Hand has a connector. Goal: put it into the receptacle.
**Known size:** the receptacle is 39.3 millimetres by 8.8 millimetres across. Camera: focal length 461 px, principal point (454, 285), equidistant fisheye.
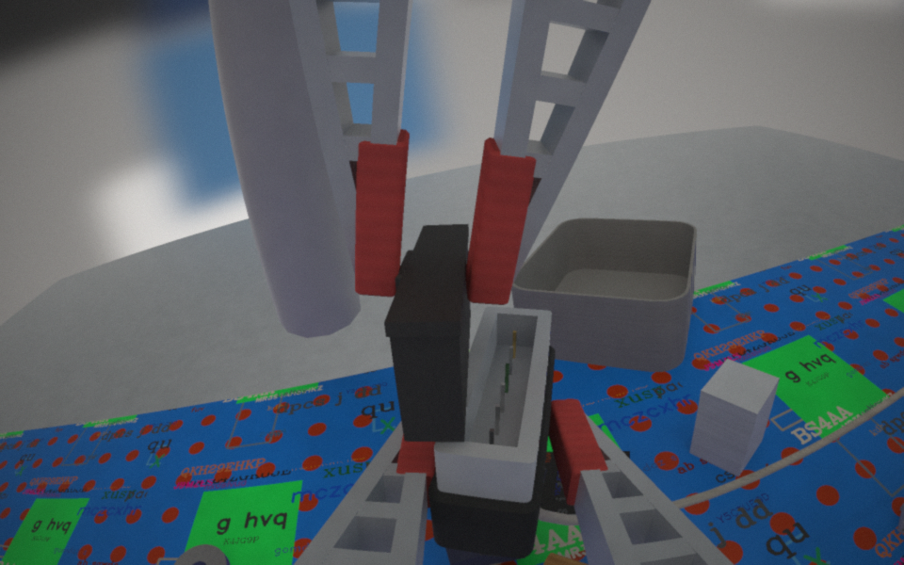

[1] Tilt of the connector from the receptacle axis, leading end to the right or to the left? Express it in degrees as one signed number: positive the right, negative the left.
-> 0.9
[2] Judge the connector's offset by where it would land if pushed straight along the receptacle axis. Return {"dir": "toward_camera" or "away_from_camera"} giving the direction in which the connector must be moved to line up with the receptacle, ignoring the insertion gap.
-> {"dir": "away_from_camera"}
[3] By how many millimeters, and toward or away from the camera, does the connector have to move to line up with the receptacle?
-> 0.7 mm away from the camera.
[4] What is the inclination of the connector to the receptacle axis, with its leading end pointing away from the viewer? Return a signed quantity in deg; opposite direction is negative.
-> -1.3
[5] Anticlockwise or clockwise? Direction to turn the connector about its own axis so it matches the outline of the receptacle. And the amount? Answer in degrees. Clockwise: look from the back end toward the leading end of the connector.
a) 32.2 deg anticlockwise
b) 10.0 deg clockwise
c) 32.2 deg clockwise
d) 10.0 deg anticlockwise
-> b
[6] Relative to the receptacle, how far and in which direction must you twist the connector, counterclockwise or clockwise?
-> Twist it 10.0° clockwise.
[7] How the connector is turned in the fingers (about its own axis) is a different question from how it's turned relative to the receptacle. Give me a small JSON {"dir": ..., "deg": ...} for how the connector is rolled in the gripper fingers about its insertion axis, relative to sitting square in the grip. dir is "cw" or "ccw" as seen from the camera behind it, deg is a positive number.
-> {"dir": "cw", "deg": 6.2}
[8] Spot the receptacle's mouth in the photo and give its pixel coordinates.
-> (505, 366)
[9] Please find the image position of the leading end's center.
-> (444, 367)
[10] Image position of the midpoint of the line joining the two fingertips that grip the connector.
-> (432, 286)
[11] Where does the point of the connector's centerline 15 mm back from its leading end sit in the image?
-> (438, 289)
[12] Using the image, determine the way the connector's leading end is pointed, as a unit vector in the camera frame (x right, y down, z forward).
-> [0.05, 0.92, 0.40]
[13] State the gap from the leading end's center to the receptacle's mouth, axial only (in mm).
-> 0.6 mm
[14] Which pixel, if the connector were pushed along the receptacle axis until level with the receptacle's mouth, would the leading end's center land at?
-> (444, 370)
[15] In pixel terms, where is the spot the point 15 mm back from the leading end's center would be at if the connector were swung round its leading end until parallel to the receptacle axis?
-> (440, 290)
